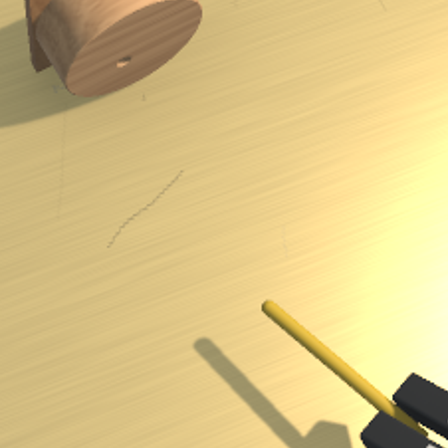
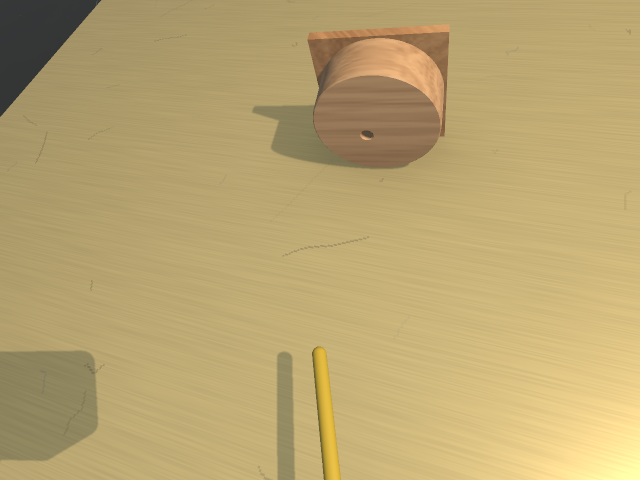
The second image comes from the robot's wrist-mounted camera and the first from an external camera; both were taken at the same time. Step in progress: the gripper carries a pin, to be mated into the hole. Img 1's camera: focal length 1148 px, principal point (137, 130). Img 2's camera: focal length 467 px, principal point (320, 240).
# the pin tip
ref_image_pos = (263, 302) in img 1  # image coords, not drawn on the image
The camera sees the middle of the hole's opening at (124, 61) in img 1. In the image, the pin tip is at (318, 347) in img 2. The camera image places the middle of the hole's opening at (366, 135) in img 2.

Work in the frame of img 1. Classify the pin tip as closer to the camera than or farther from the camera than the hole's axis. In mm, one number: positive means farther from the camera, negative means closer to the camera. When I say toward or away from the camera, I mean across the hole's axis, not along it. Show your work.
Img 1: leading end at (263, 302), hole at (124, 61)
Img 2: leading end at (318, 347), hole at (366, 135)
Let g be the gap along the axis, d the offset away from img 1's camera, and s the offset to the right in img 1
s ≈ -2.7 mm
In img 1 it looks 79.1 mm out along the axis: 0.92 g + 0.39 d = 79.1
In img 2 it looks -3.3 mm across the axis (right is positive): 0.47 d + 0.88 s = -3.3
Solving: g = 86.8 mm, d = -2.0 mm
Answer: -2.0
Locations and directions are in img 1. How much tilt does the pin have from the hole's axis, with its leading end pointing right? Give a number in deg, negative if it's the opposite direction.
-18
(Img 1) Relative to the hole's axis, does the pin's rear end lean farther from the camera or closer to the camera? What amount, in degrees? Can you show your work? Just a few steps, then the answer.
If it were straight, the pin would be seen about 81° from end-on
It's seen about 81° from end-on
Its rear end leans 81 - 81 = 0°
Answer: 0 degrees
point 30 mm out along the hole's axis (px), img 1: (172, 138)
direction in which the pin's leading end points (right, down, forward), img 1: [-0.73, -0.60, 0.34]
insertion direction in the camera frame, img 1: [-0.49, -0.80, 0.34]
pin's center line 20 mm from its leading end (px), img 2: (325, 414)
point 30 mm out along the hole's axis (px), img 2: (356, 197)
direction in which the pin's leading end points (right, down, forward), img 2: [-0.10, -0.78, 0.62]
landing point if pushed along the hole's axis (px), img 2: (358, 133)
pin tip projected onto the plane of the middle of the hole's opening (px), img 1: (115, 64)
